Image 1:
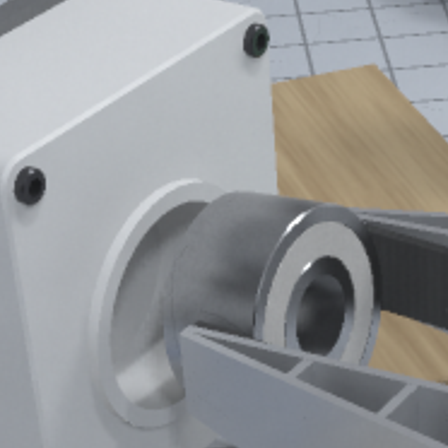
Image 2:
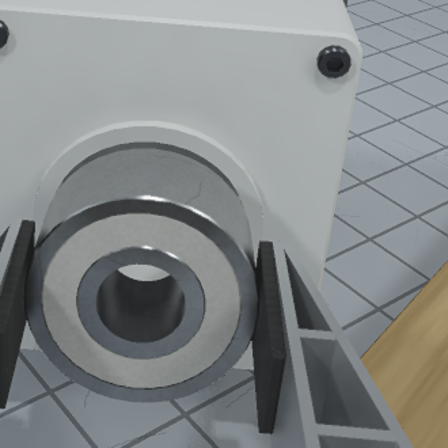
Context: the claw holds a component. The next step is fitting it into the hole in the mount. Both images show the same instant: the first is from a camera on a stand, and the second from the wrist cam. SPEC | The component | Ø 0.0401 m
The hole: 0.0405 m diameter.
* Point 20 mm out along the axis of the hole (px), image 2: (142, 290)
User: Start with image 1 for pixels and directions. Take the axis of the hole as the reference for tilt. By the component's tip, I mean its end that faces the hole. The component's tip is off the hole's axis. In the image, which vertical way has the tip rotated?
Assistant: Down
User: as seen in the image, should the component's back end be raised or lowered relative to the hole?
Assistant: it should be lowered.
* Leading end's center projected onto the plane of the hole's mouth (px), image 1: (175, 282)
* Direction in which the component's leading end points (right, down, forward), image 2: [0.06, -0.29, 0.96]
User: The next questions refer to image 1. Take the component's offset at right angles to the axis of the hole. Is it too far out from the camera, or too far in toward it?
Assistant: Too far in toward the camera, 3.2 mm.
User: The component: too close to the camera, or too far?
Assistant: Too close
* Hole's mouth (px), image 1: (177, 306)
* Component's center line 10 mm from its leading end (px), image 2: (143, 273)
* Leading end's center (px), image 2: (146, 245)
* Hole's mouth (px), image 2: (147, 226)
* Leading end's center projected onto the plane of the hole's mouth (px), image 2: (149, 205)
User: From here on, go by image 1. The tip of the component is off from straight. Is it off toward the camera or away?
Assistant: away
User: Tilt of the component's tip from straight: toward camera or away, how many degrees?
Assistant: Away, 5°
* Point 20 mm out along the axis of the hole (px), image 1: (264, 335)
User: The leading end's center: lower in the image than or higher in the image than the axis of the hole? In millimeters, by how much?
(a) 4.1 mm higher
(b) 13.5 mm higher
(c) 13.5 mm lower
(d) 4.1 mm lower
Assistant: a
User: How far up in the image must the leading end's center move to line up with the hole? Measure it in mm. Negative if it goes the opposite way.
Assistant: -4.1
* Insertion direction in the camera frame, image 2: [0.06, -0.41, 0.91]
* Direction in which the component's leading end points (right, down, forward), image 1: [-0.82, -0.22, 0.53]
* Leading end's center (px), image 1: (232, 301)
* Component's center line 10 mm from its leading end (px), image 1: (276, 309)
